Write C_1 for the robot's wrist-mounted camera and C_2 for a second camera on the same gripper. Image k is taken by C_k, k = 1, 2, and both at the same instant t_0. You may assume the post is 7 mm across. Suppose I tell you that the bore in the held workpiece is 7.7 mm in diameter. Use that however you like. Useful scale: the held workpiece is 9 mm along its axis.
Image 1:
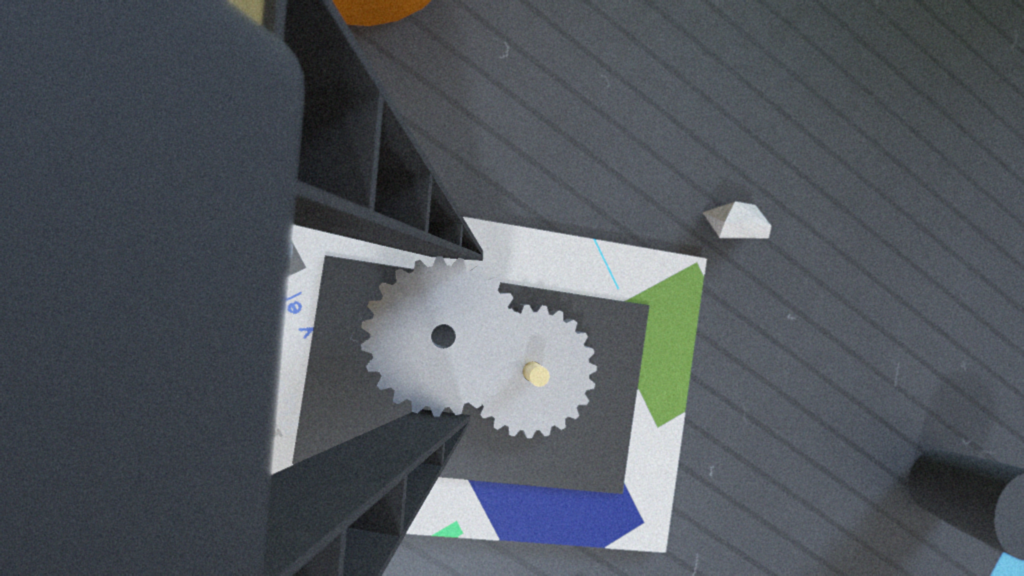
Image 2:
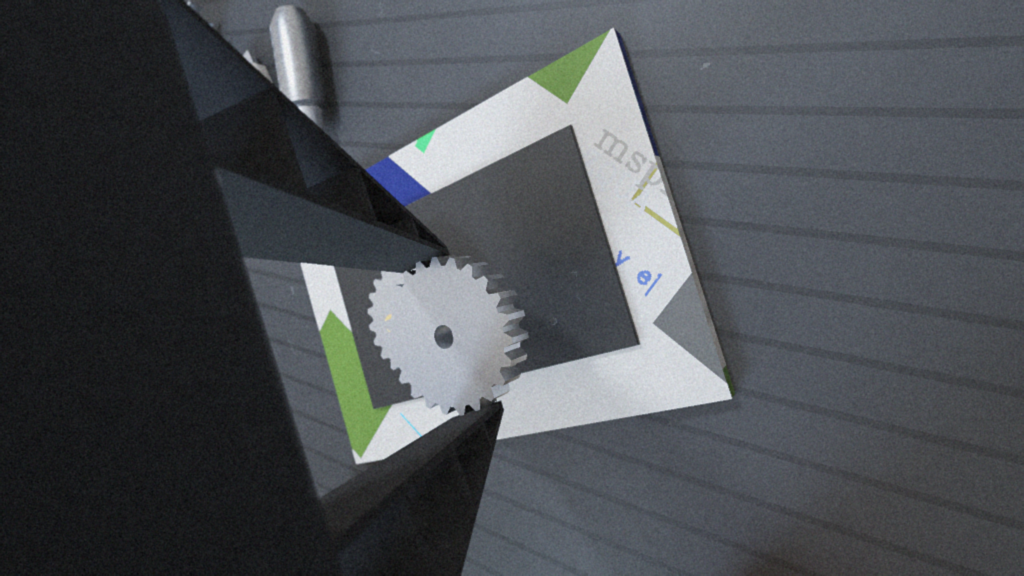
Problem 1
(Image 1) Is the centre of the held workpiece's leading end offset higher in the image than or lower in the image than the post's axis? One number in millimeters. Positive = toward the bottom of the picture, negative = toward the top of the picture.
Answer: -16.1

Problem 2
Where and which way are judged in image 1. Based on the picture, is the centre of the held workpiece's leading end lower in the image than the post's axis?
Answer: No
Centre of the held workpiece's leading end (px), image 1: [442, 334]
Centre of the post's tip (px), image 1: [539, 376]
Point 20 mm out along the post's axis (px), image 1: [553, 386]
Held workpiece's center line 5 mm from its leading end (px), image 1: [442, 335]
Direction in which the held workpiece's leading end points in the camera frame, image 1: [-0.18, 0.00, 0.98]
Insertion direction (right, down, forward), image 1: [-0.18, 0.00, 0.98]
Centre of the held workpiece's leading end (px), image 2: [461, 332]
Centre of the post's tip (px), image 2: [391, 323]
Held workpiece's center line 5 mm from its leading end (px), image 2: [452, 334]
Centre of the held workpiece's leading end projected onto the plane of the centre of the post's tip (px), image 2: [475, 328]
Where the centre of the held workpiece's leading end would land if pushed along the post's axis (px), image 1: [441, 332]

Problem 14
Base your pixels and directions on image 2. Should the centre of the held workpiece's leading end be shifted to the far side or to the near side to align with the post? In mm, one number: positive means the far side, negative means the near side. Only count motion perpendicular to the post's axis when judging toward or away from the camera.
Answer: 37.0

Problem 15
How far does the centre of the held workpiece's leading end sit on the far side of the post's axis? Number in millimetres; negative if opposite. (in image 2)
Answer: -37.0
